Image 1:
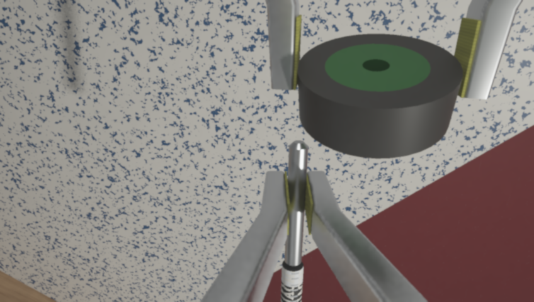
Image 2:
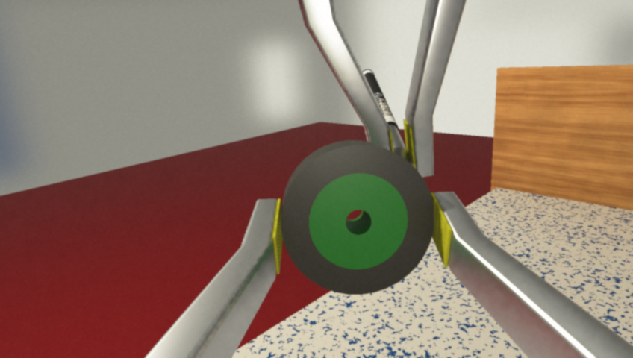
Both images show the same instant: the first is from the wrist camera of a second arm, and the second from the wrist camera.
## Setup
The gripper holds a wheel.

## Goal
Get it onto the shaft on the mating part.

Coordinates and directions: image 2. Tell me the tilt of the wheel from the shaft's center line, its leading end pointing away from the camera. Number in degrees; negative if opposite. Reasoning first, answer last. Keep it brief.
If it were straight, the wheel would be seen about 34° from end-on
It's seen about 16° from end-on
Its back end leans 34 - 16 = 18° towards the camera, so its leading end points away from the camera
Final answer: +18
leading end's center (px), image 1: [370, 113]
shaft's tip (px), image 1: [298, 141]
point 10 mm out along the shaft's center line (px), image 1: [300, 117]
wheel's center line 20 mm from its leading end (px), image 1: [376, 65]
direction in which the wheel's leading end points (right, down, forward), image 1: [0.09, 0.77, 0.64]
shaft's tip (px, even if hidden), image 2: [412, 185]
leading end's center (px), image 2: [351, 208]
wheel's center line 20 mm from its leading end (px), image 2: [358, 222]
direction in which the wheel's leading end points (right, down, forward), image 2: [-0.05, -0.17, 0.98]
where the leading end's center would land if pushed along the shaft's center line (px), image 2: [348, 191]
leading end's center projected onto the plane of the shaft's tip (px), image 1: [366, 144]

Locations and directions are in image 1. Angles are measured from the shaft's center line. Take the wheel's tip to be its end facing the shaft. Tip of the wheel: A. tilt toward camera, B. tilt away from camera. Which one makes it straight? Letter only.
A

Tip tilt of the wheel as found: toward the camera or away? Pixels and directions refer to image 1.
As found, the tip is tilted 19° away from the camera.
